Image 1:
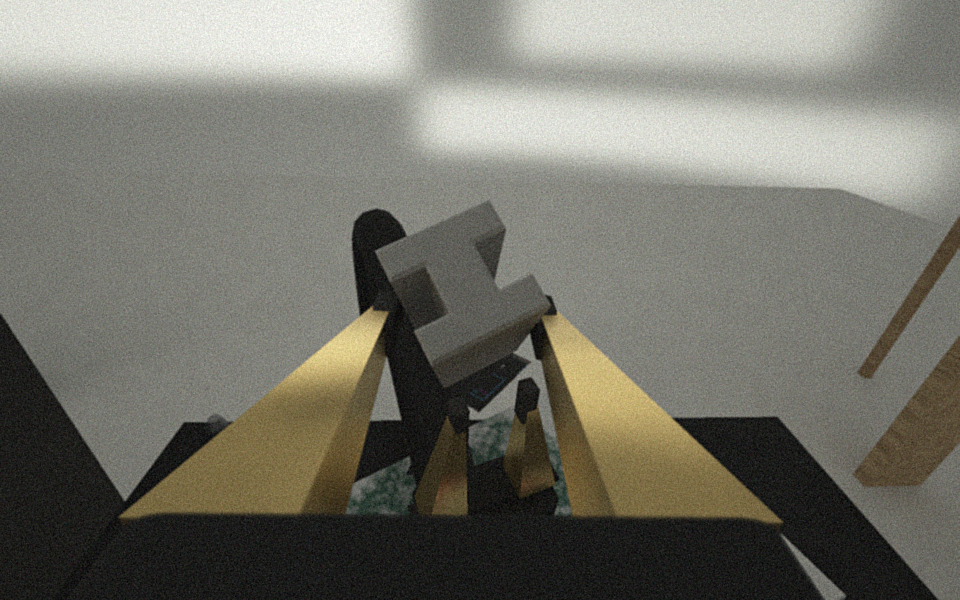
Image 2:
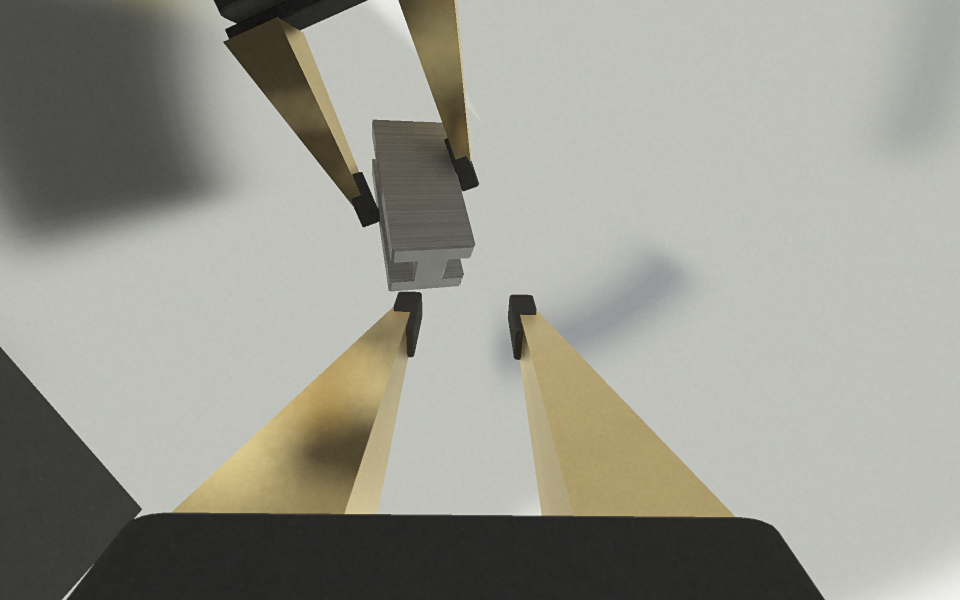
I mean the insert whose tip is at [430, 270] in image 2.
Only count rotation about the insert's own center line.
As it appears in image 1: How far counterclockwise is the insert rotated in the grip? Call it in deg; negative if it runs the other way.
28.5

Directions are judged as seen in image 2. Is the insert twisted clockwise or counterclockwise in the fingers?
clockwise

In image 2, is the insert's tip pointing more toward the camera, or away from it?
toward

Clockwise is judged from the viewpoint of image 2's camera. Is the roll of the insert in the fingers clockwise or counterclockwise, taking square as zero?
clockwise
